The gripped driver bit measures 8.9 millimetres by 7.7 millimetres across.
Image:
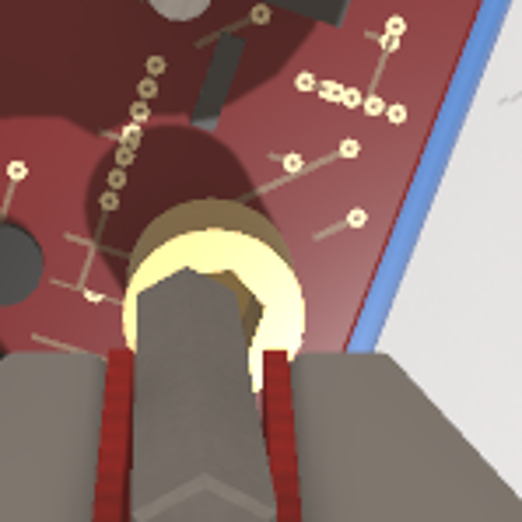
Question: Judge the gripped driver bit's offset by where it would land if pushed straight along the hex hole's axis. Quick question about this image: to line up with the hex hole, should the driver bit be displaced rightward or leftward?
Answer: It should be displaced rightward.
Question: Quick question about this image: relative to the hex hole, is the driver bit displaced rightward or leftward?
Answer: It's displaced leftward.
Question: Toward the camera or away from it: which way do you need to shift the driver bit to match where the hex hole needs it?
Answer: Away
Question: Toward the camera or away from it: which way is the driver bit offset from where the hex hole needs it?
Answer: Toward
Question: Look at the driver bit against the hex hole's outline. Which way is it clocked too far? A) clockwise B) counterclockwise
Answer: B
